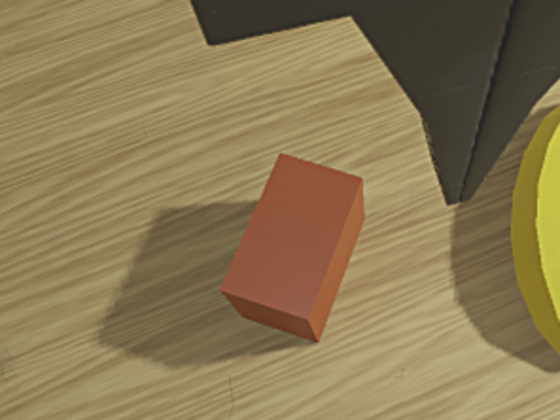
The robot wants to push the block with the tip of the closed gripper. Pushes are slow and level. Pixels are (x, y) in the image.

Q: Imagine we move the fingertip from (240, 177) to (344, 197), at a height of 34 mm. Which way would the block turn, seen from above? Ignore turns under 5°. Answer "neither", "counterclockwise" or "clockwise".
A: clockwise
